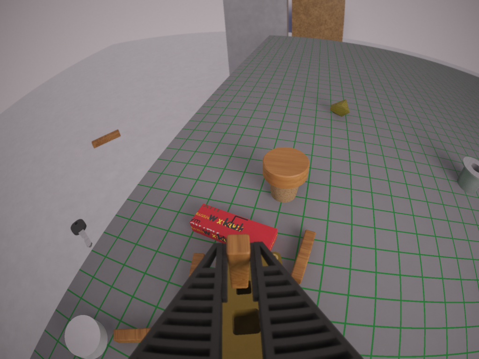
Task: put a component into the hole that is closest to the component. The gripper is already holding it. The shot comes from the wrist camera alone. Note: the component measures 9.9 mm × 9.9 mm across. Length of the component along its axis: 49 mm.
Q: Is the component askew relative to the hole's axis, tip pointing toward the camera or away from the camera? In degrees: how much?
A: away, 4°
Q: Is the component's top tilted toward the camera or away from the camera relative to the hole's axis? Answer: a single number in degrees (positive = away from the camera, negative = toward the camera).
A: -4
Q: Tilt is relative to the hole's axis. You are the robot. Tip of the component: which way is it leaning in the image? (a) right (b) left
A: b
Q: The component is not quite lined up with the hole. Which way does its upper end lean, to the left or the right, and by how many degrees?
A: To the right, 2°
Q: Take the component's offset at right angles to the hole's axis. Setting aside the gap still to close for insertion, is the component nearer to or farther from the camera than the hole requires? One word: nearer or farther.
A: nearer
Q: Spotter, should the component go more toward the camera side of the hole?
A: No
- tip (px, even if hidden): [239, 280]
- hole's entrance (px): [243, 287]
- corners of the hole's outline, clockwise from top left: [235, 281], [250, 279], [251, 293], [236, 294]
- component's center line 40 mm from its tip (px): [238, 252]
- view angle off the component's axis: 19°
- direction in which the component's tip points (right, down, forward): [0.01, 0.67, 0.74]
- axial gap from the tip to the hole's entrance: 21.1 mm
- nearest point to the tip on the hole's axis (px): [241, 274]
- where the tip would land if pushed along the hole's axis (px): [241, 293]
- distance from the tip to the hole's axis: 4.4 mm
